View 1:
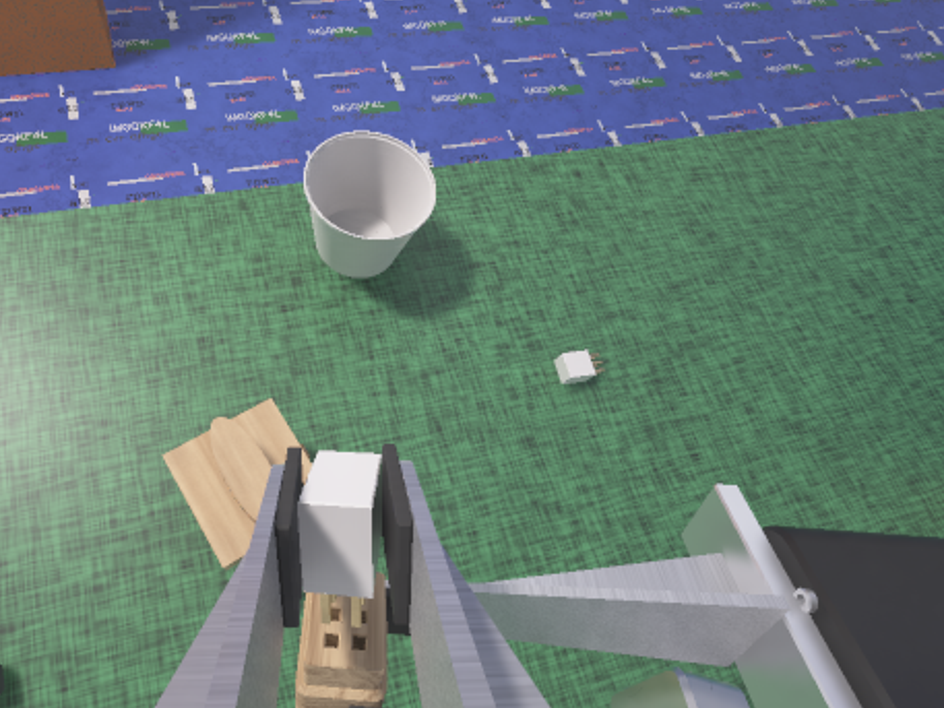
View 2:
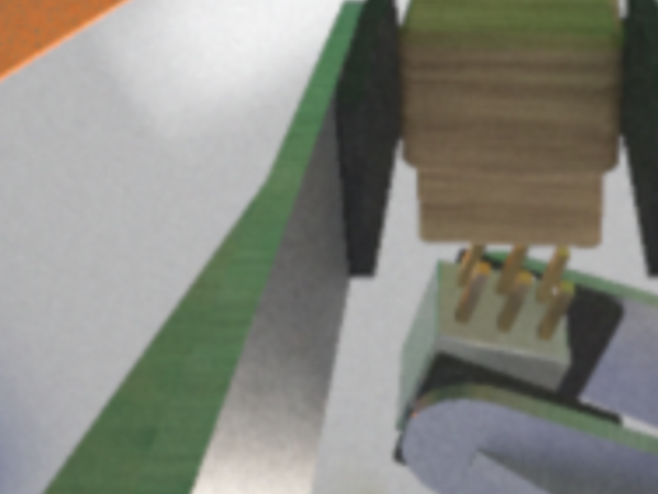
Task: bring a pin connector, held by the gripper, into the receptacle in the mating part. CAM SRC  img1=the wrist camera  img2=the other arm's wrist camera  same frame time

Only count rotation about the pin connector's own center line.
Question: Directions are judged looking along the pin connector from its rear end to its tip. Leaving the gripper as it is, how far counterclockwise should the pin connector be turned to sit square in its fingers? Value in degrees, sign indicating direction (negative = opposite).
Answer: +10

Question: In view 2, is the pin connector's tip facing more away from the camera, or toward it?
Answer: toward
